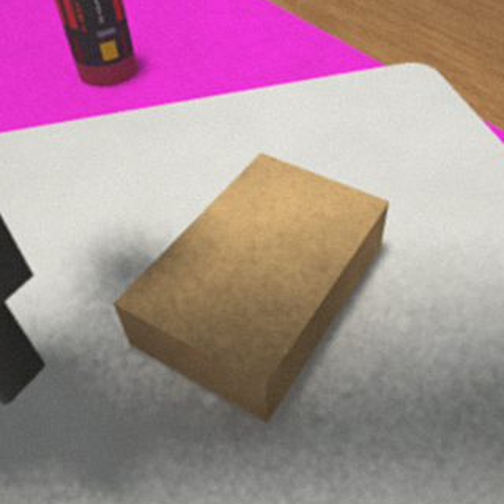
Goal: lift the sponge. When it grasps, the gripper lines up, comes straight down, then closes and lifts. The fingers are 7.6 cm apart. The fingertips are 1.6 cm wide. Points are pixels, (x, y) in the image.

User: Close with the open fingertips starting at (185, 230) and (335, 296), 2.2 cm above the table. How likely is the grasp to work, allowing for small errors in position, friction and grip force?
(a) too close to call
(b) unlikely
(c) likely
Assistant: a
